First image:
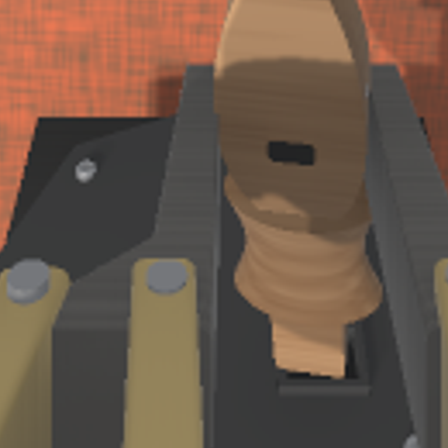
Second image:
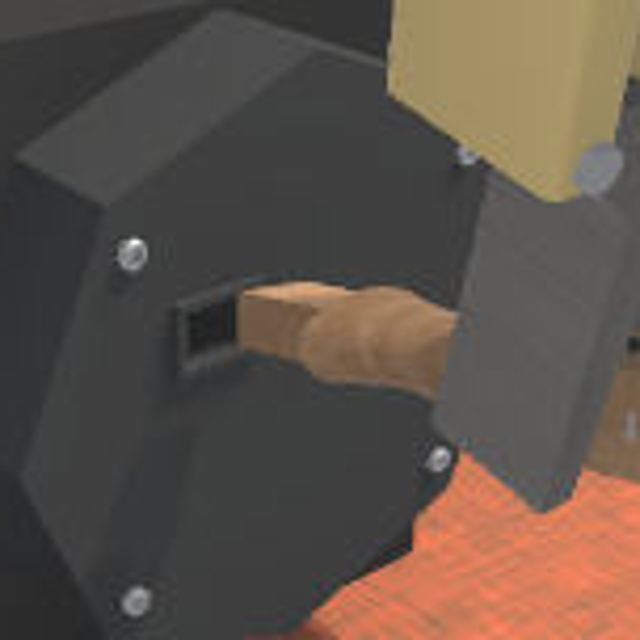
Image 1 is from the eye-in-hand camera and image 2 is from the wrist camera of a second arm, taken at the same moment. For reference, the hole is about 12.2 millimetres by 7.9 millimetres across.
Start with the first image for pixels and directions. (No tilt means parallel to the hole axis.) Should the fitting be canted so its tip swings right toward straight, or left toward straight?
Left

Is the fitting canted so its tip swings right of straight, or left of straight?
Right

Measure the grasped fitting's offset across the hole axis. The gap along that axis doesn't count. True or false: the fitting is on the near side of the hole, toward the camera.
True

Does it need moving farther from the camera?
Yes.

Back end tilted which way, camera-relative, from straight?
Toward the camera.

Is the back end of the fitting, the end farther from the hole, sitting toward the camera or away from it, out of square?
Toward the camera

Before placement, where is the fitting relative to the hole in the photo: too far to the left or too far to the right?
It's too far to the left.

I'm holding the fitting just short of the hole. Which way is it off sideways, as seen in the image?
Left.

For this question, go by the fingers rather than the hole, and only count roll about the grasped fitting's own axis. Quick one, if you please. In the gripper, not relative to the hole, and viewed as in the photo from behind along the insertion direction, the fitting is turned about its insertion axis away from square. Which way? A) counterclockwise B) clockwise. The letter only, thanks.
B

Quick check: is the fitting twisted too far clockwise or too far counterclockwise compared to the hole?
clockwise
